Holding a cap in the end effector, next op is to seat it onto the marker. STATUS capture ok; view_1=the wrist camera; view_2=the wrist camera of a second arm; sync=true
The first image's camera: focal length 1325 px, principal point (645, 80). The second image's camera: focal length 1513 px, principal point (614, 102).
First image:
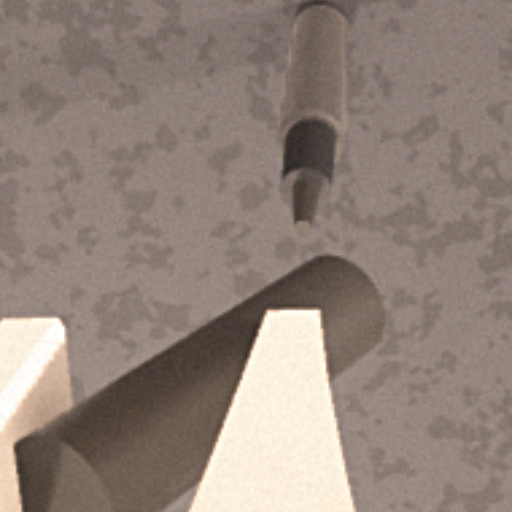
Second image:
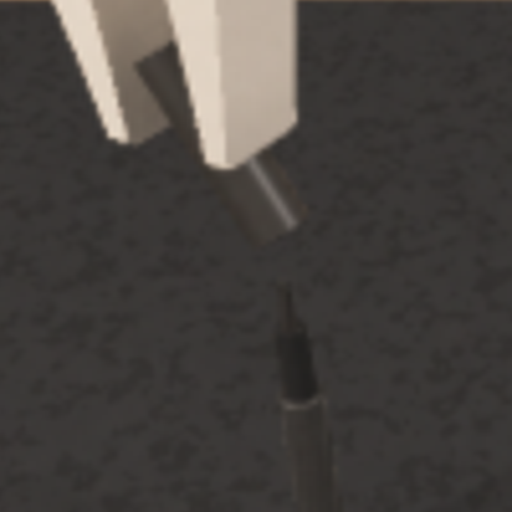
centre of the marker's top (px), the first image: (302, 228)
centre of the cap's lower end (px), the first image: (340, 304)
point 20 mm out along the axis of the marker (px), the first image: (293, 322)
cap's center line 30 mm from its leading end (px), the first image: (101, 469)
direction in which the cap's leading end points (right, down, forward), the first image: [0.39, -0.26, 0.88]
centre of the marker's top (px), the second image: (282, 281)
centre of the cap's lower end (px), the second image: (281, 232)
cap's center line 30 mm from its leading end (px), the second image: (177, 70)
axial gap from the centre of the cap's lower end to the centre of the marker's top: 13.2 mm
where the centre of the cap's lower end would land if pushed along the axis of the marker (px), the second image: (292, 296)
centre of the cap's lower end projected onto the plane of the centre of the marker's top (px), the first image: (342, 244)
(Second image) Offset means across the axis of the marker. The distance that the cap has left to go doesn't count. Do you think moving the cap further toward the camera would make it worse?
Yes
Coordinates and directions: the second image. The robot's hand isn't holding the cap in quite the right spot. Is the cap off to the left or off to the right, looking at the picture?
It's off to the right.
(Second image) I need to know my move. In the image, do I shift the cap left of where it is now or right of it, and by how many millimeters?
Left of it, 1.2 mm
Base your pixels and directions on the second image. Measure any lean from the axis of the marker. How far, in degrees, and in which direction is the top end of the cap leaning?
22° to the left
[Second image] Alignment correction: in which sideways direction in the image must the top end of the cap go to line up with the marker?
Right
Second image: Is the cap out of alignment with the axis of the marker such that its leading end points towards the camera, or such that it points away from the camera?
towards
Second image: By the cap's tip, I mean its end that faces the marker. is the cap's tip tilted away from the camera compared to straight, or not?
no
